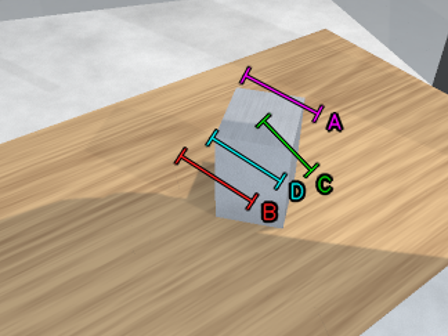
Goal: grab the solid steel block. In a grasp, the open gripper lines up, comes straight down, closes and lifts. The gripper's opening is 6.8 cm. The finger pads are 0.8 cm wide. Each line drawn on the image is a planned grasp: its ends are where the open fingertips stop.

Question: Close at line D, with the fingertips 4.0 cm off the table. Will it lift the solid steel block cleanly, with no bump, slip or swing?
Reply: No.
